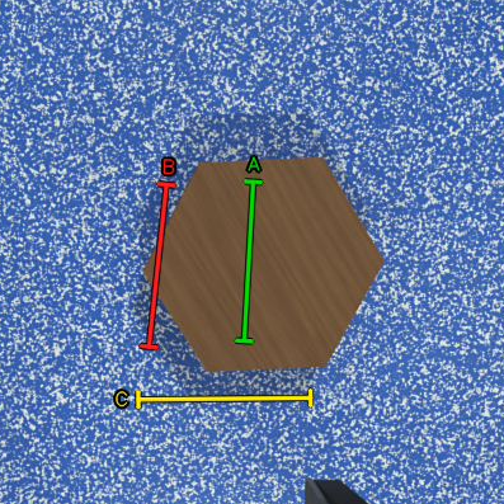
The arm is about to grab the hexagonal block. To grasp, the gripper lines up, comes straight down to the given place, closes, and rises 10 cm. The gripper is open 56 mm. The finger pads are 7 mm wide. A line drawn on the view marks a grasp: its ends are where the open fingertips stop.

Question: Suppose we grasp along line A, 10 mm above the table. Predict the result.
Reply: A finger hits the hexagonal block on the way in.
